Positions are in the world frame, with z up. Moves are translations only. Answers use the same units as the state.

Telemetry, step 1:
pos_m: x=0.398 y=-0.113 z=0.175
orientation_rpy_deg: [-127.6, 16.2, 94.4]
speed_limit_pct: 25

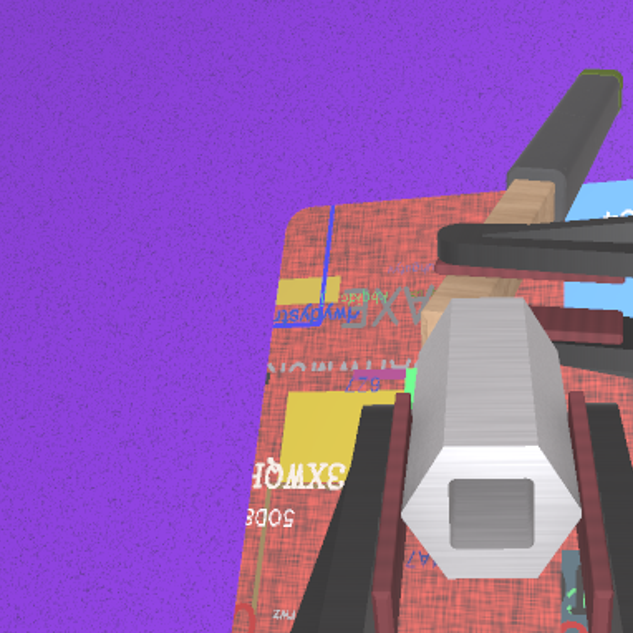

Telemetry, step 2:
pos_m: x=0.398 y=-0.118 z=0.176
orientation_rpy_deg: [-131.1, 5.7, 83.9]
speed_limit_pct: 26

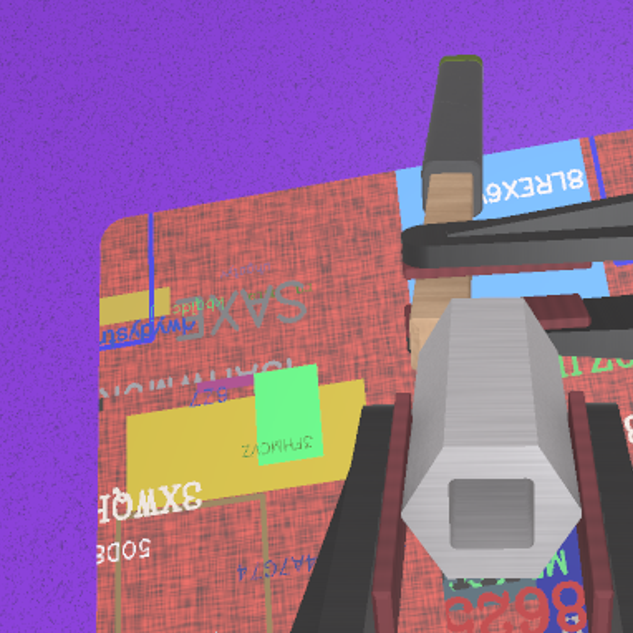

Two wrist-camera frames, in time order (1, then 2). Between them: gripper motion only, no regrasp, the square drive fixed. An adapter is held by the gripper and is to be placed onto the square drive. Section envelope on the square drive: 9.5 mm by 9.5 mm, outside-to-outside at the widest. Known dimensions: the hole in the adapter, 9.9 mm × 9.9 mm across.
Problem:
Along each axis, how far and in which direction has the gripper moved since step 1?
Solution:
x=0.000 y=-0.005 z=0.001
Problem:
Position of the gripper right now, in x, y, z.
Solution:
x=0.398 y=-0.118 z=0.176
